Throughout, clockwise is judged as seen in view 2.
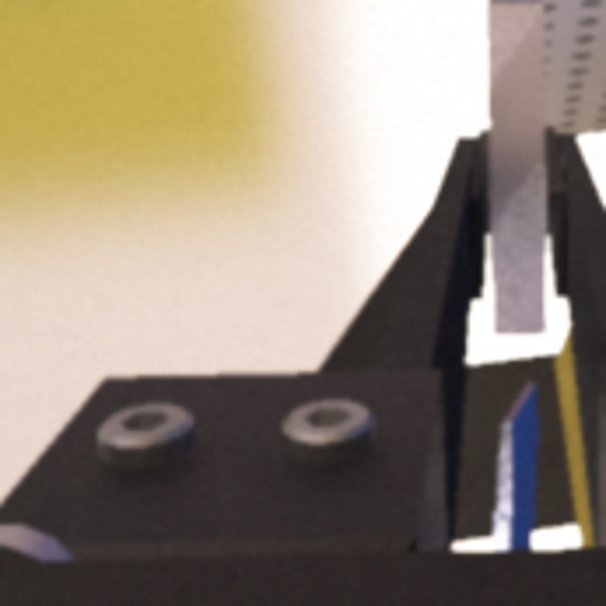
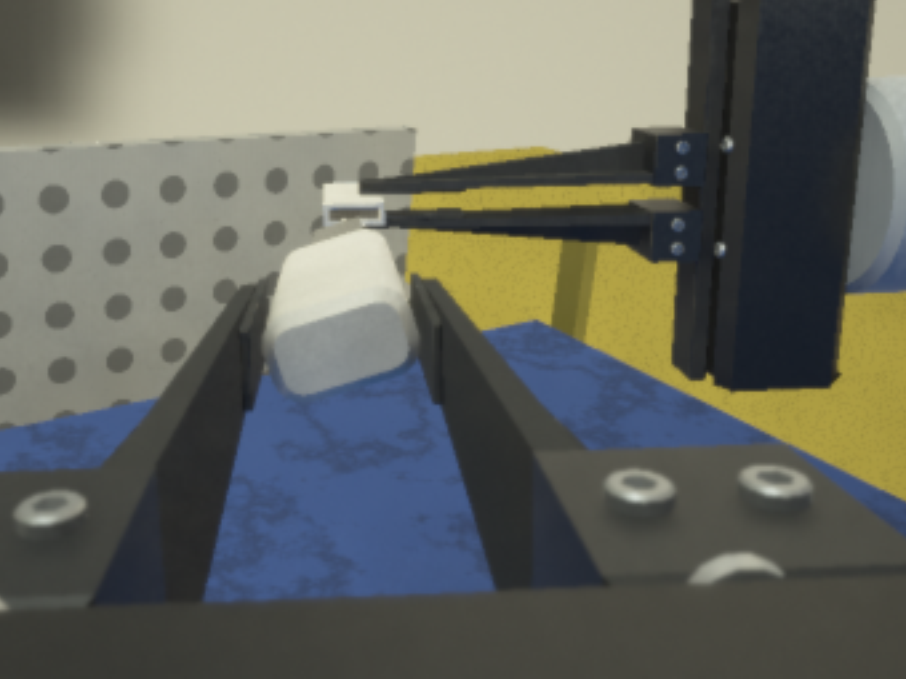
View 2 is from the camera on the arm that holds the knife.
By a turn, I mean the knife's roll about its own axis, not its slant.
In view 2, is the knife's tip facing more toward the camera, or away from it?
away

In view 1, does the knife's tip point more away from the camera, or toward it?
toward

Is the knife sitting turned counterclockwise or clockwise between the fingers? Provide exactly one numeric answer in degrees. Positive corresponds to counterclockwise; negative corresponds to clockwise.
16
